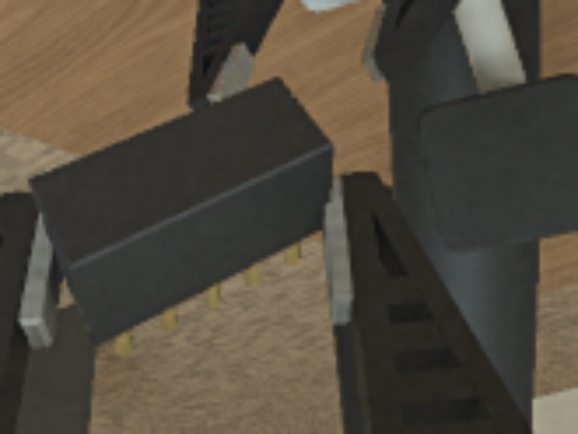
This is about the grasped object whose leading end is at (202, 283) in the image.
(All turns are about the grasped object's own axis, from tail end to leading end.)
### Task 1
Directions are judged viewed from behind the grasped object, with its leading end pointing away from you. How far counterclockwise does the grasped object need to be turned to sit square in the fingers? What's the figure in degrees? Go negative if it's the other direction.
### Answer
-27.0

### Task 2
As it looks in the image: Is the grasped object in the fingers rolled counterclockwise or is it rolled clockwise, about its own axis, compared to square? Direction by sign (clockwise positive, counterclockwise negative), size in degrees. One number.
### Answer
-27.0

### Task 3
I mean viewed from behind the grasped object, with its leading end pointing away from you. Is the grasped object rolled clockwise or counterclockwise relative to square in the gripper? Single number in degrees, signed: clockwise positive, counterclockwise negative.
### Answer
-27.0

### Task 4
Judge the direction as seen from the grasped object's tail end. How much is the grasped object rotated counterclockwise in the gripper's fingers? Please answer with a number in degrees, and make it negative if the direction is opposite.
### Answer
27.0
